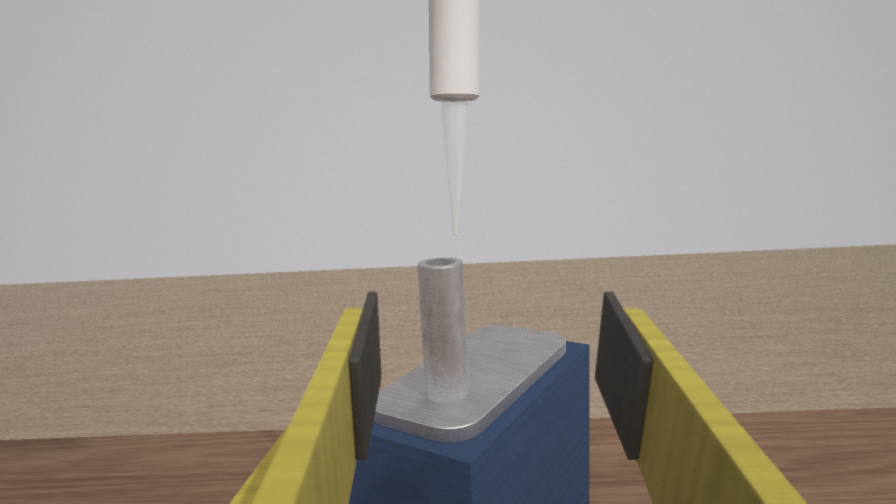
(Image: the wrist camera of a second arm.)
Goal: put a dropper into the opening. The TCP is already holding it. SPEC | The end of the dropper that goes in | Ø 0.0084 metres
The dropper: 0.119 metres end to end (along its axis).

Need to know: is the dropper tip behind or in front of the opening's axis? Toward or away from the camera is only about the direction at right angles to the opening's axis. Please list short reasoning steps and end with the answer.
Bottom at (455, 235), opening at (440, 262)
Gap along the axis ≈ 7.5 mm
Pushed straight in, it lands at (456, 259)
Its miss has a component of 2.0 px away from the viewer
Scale that way ≈ 0.71 px/mm
Offset = 2.0 / 0.71 = 2.8 mm
Answer: behind

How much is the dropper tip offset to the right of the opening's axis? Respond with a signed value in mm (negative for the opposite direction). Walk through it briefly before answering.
Bottom at (455, 235), opening at (440, 262)
Gap along the axis ≈ 7.5 mm
Pushed straight in, it lands at (456, 259)
Its miss has a component of 16.8 px to the right
Scale that way ≈ 3.24 px/mm
Offset = 16.8 / 3.24 = 5.2 mm
Answer: 5.2

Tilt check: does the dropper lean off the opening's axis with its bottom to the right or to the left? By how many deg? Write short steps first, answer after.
Bottom at (455, 235)
50 mm back along its center line: (454, 67)
If it were straight, that would be at (447, 66)
The difference has a component of 7.6 px to the right
At about 3.42 px/mm, that's 7.6 / 3.42 = 2.2 mm
Its tail end leans asin(2.2 / 50) = 3° that way, so its bottom points to the left
Answer: 3° left

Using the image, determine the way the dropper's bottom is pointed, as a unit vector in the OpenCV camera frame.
[0.01, 0.99, 0.15]

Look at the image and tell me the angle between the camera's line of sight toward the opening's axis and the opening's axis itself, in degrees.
77

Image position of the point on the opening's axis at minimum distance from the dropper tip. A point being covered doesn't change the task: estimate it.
(438, 237)

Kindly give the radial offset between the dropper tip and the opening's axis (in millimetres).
5.9
